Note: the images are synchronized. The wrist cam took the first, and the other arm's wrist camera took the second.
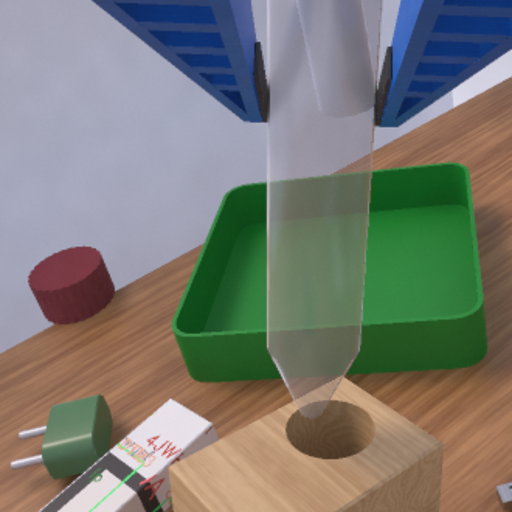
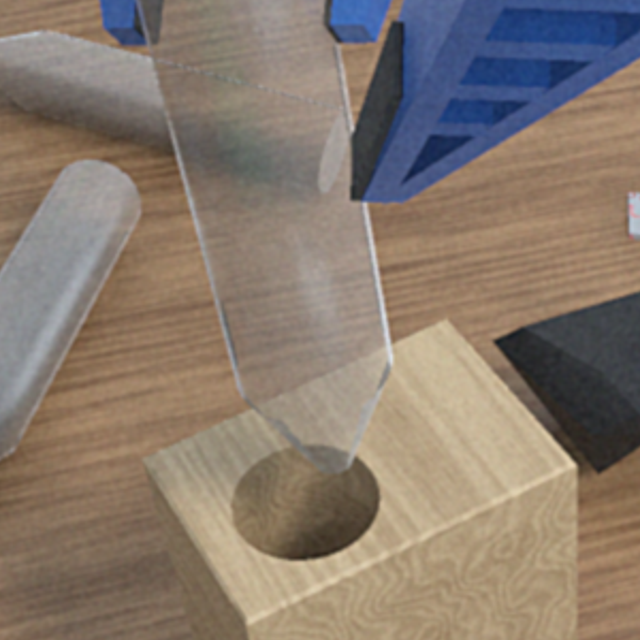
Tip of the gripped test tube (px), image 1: (311, 410)
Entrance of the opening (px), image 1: (330, 428)
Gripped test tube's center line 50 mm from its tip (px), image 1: (316, 270)
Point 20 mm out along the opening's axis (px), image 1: (330, 376)
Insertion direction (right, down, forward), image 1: [0.01, 0.92, 0.40]
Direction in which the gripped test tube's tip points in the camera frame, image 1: [-0.04, 0.91, 0.41]
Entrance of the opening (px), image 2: (305, 501)
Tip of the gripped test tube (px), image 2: (334, 460)
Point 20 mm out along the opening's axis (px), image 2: (292, 432)
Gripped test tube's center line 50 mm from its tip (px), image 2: (291, 263)
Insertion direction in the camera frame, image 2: [0.17, 0.68, 0.72]
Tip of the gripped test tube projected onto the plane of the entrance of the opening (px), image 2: (339, 492)
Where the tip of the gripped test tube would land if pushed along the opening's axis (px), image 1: (311, 434)
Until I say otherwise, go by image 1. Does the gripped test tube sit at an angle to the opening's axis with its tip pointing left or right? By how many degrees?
Left, 2°
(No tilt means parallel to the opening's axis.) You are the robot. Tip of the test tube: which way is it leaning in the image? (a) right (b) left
b
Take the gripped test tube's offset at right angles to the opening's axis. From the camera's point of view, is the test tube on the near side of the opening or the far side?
The near side.
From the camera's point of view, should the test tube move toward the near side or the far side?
Toward the far side.
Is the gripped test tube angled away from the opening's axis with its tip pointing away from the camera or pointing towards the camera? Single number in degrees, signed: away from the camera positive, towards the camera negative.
1
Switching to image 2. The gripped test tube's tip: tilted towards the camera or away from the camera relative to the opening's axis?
Towards
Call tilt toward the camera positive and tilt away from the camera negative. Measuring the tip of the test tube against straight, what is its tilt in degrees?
+2°
